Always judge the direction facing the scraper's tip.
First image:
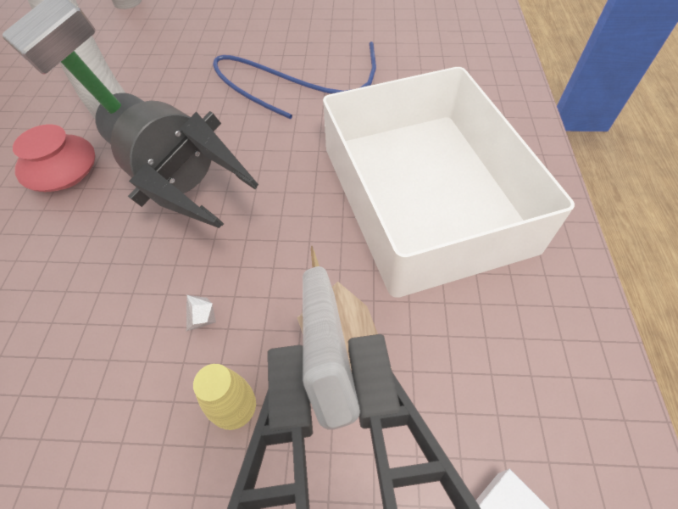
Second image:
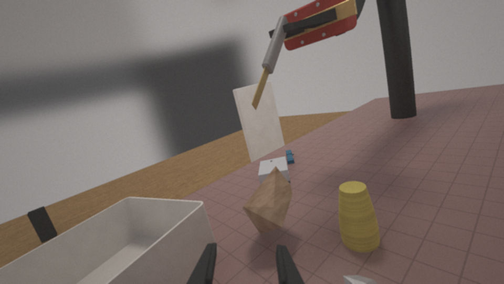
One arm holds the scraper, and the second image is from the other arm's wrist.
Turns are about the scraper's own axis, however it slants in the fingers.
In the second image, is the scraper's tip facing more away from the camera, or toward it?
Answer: toward
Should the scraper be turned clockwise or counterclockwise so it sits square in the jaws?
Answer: counterclockwise
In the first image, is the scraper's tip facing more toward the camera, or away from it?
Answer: away
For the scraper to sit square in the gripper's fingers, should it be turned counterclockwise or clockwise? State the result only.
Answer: counterclockwise
